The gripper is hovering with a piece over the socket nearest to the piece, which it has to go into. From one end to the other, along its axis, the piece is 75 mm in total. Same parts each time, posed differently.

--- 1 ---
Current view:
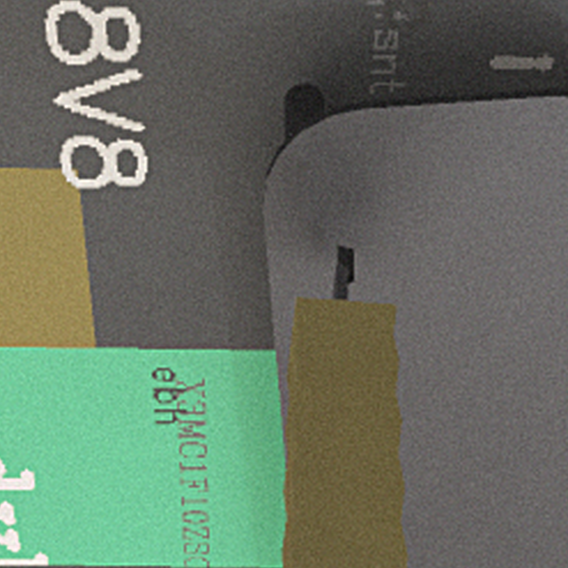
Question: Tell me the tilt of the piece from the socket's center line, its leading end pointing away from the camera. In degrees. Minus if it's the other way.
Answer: -1

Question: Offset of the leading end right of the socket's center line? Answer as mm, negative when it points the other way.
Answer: -0.8
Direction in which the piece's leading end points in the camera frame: [0.04, -0.79, 0.61]

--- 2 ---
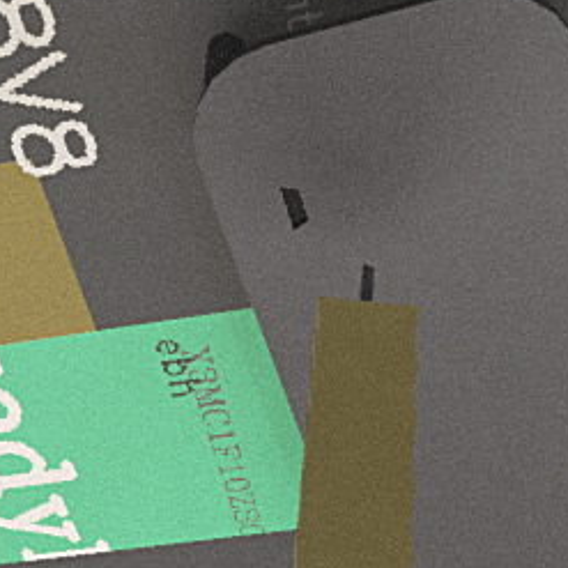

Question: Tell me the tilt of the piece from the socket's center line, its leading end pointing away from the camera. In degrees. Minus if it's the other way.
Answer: -1

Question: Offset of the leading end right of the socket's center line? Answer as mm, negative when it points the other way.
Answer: 8.9
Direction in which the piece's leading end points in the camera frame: [0.09, -0.79, 0.61]
